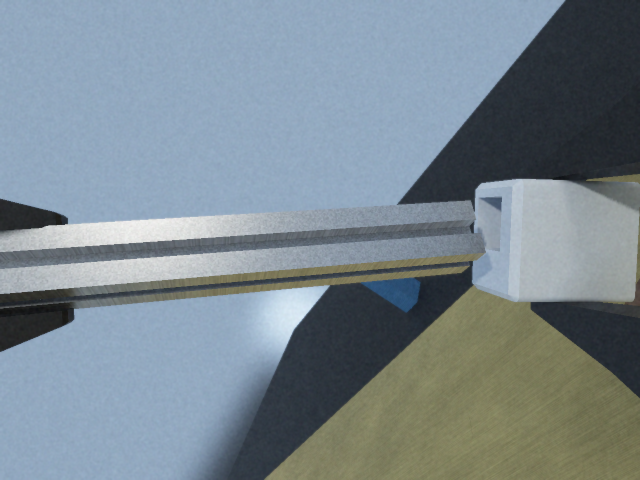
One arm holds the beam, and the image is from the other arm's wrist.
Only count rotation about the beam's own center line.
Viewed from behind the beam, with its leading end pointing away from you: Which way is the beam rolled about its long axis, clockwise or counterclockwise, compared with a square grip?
Counterclockwise

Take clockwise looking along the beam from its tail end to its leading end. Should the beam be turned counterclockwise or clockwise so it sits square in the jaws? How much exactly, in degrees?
21° clockwise
